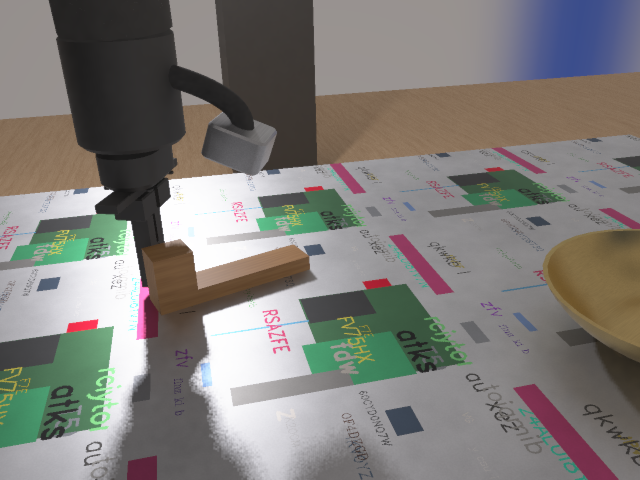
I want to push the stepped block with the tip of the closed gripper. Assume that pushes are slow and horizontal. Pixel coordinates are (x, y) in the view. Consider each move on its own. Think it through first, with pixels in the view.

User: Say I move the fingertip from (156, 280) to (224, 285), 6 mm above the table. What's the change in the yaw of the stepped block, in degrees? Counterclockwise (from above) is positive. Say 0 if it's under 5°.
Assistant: Center of mass: (210, 274)
Looking along the push, its line passes 1 mm right of the center of mass.
The fingertip meets that side 49° from head-on, so it slides along it, and the force ends up right of the center of mass.
That turns it counterclockwise.
Answer: 29

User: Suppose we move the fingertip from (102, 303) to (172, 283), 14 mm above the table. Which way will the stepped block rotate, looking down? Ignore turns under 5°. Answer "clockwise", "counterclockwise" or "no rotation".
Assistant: Center of mass: (210, 274)
The line of the push goes through the center of mass.
That leaves almost no lever to turn it.
Answer: no rotation
